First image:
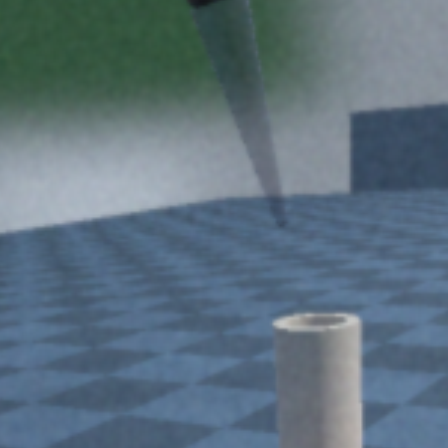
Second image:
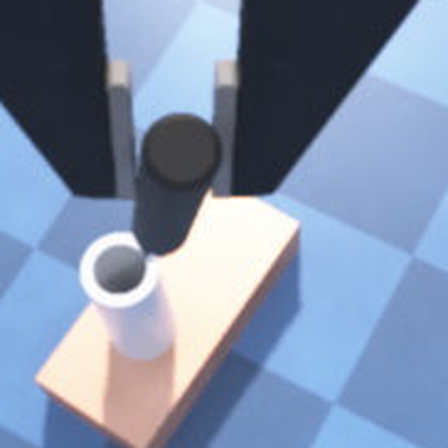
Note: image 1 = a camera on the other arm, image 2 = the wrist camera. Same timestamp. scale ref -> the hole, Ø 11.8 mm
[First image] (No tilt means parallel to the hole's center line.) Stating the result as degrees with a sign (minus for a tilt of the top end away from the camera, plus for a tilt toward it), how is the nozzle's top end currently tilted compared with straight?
+10°

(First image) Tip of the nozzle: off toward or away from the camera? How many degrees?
Away, 10°

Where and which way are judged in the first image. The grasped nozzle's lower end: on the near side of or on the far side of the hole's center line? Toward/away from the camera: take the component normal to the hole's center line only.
Near side

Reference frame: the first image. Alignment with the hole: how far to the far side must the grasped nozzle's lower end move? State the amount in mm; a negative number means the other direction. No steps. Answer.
9.4

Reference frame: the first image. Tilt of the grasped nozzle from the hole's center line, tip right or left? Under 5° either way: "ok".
Right

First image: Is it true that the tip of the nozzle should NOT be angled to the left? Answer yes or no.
no
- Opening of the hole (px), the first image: (316, 321)
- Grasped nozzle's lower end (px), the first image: (282, 224)
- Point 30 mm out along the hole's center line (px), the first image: (311, 153)
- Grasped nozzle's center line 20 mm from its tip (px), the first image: (248, 106)
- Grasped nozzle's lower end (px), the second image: (152, 259)
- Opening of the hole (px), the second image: (119, 269)
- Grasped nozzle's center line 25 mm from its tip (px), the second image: (157, 239)
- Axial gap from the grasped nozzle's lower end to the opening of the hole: 18.9 mm
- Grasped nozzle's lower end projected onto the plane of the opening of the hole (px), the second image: (163, 293)
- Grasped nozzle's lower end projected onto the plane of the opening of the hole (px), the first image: (287, 332)

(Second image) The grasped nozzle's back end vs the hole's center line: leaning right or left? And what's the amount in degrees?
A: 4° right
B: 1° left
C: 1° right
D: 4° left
A

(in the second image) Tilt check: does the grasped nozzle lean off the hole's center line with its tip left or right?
Left

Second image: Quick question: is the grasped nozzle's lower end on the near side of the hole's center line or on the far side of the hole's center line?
Near side

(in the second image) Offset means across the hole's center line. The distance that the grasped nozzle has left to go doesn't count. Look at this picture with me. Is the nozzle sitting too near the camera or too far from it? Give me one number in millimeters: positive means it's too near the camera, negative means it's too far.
+8.5 mm
